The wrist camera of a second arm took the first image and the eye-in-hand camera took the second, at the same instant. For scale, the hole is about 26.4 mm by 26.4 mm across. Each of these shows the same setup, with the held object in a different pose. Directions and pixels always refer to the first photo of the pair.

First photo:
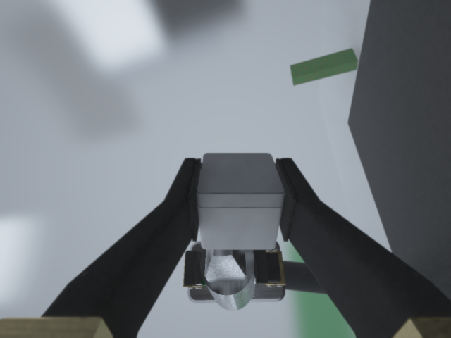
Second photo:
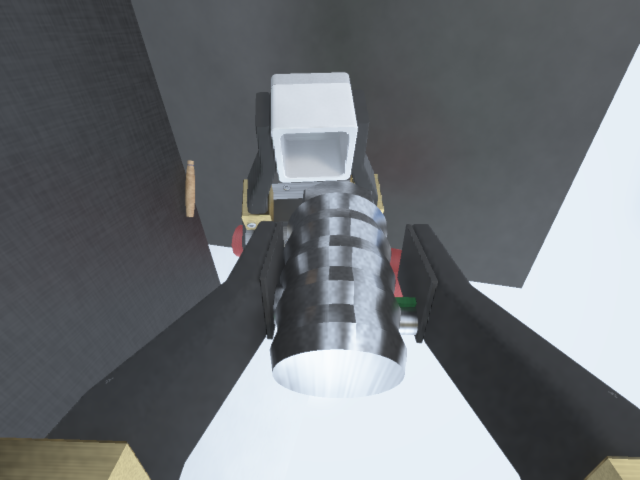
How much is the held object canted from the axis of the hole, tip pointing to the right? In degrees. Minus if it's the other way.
-6
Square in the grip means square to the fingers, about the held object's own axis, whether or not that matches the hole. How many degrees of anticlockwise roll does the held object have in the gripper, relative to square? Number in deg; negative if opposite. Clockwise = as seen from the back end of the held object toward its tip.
-1
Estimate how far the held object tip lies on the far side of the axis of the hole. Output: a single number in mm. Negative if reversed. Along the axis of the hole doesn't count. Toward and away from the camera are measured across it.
1.1
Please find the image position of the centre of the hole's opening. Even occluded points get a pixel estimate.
[237, 222]
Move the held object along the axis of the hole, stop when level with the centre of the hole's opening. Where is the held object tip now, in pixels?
[222, 220]
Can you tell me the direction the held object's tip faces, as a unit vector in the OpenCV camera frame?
[-0.10, -0.68, -0.73]

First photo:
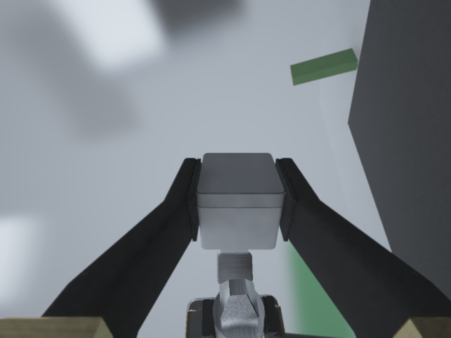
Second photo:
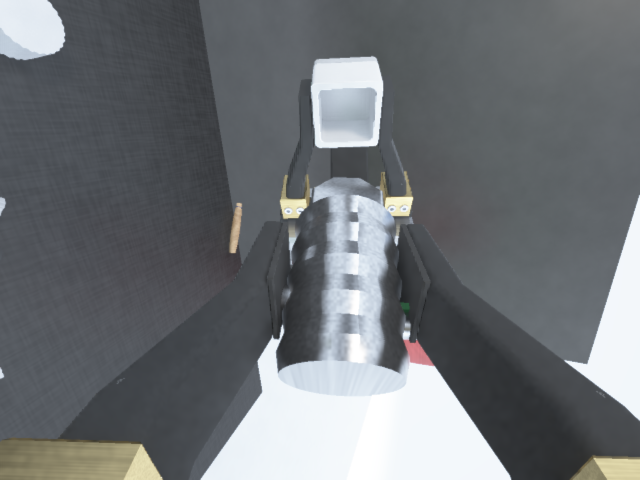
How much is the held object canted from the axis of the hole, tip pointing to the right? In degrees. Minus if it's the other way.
-3
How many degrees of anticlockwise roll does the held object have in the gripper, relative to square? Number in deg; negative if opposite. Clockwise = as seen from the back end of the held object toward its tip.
0
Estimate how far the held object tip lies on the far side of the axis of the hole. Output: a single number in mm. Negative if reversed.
-2.4
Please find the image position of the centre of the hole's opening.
[237, 222]
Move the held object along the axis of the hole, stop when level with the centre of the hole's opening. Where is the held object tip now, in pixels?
[240, 226]
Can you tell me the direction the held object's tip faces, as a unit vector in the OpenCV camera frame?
[-0.04, -0.89, -0.46]

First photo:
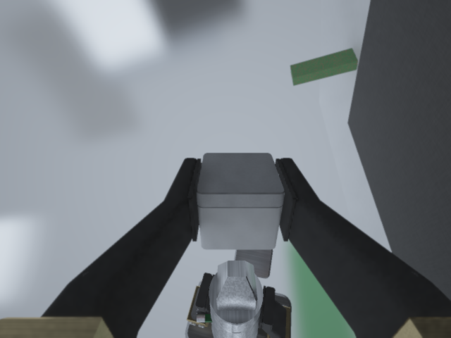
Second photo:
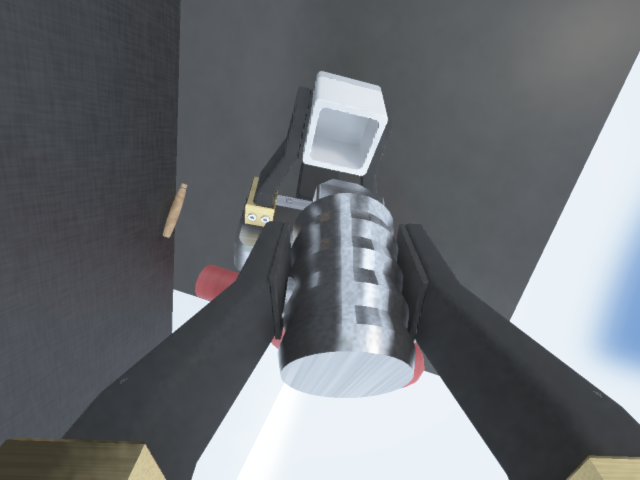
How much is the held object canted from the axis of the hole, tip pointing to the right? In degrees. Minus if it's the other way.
0
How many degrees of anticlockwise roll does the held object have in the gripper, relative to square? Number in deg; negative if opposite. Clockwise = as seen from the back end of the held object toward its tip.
-13
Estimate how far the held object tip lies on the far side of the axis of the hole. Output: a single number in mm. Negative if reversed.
-1.0
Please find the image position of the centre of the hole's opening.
[237, 222]
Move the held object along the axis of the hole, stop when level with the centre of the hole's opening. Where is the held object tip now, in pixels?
[238, 224]
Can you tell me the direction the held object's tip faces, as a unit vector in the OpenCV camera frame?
[0.00, -0.85, -0.52]

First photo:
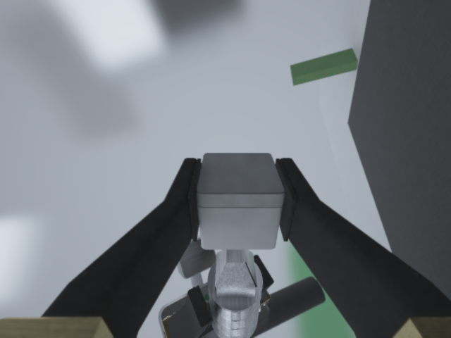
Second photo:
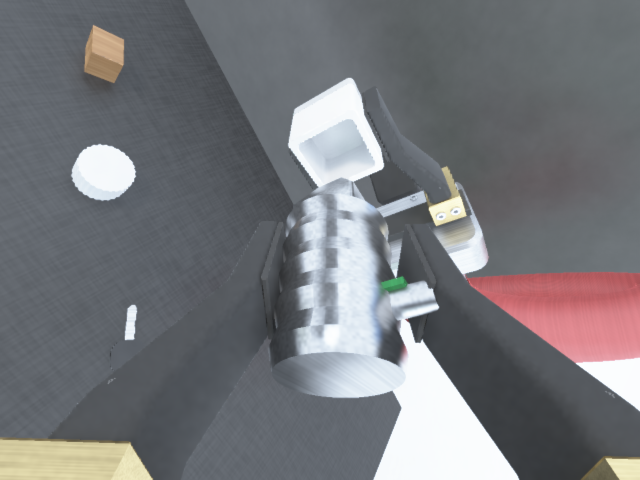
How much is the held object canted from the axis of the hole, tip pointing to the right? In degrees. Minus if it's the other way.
0
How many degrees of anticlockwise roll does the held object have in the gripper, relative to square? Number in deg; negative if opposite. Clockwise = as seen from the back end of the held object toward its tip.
30
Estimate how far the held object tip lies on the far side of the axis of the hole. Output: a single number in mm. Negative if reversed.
1.3
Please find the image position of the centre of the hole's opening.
[237, 222]
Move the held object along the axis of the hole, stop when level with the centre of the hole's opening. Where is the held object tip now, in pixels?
[236, 220]
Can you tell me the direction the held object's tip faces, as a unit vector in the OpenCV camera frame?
[0.00, -0.85, -0.52]
